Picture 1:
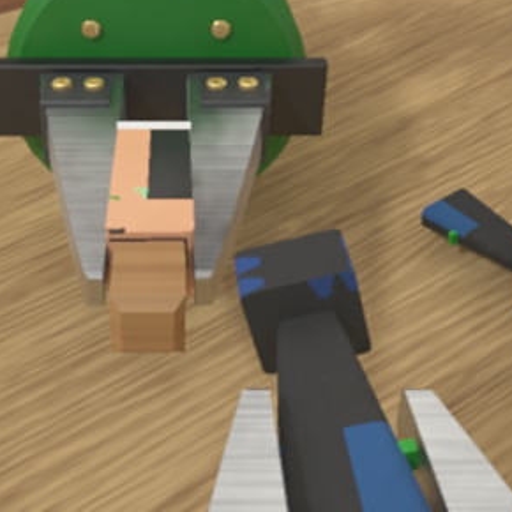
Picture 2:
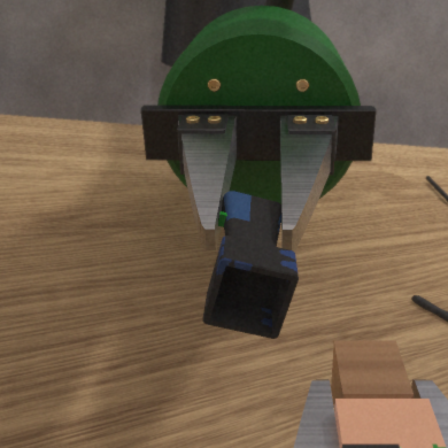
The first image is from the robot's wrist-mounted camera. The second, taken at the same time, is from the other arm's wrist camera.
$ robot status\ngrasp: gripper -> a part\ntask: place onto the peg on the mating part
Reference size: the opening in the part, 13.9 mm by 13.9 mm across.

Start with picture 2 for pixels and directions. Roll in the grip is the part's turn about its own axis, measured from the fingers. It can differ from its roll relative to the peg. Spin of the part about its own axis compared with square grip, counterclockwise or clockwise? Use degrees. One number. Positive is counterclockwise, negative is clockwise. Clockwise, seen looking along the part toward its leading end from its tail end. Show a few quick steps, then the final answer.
Across its leading end, its midline runs from (210, 291) to (288, 309)
Square in the fingers, that would run from (209, 301) to (290, 300)
So it's rolled about 16° counterclockwise
Final answer: +16
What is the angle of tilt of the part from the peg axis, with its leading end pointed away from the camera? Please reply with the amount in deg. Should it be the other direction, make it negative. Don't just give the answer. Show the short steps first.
Leading end at (249, 300)
30 mm back along its center line: (251, 232)
If it were straight, that would be at (253, 228)
The difference has a component of 3.3 px farther from the camera
At about 3.29 px/mm, that's 3.3 / 3.29 = 1.0 mm
Its tail end leans asin(1.0 / 30) = 2° that way, so its leading end points closer to the camera
Final answer: -2
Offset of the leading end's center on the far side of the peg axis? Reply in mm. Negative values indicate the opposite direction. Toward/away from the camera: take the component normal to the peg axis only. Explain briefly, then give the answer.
Picture 2: leading end at (249, 300), peg at (361, 357)
Picture 1: leading end at (296, 278), peg at (147, 333)
Let g be the gap along the axis, d the offset away from picture 2's camera, and s the offset to the right in picture 2
s ≈ -22.4 mm
In picture 2 it looks 14.9 mm out along the axis: 0.7 g - 0.71 d - 0.1 s = 14.9
In picture 1 it looks -8.8 mm out along the axis: 0.69 g + 0.72 d - 0.05 s = -8.8
Solving: g = 2.1 mm, d = -15.8 mm
Final answer: -15.8
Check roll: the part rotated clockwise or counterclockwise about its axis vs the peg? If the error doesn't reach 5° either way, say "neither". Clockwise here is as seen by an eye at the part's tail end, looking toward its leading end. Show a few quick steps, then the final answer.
Across its leading end, its midline runs from (210, 291) to (288, 309)
Matched to the peg, that would run from (209, 301) to (290, 300)
So it's rolled about 16° counterclockwise
Final answer: Counterclockwise
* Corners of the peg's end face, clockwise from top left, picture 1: (120, 312), (174, 312), (174, 352), (122, 352)
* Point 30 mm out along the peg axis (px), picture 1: (141, 496)
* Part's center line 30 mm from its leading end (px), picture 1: (336, 445)
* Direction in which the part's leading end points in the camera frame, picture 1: [-0.03, -0.46, 0.89]
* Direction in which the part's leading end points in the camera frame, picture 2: [0.02, 0.35, -0.94]
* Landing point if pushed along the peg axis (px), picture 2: (249, 307)
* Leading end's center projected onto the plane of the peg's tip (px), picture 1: (294, 269)
